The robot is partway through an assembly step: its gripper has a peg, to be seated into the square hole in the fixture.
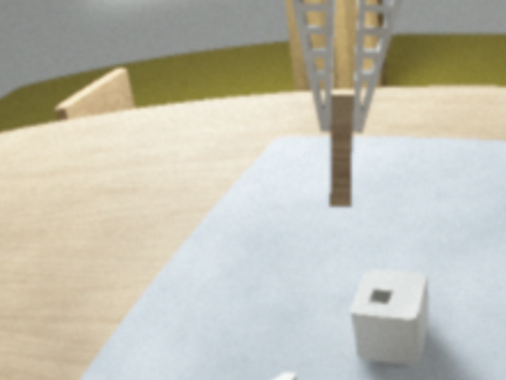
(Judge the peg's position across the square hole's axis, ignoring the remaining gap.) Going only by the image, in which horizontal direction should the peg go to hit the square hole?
Rightward
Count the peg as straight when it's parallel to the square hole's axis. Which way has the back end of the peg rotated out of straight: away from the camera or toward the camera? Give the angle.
Away from the camera, 21°
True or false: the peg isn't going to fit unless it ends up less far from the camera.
False
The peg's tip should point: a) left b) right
b
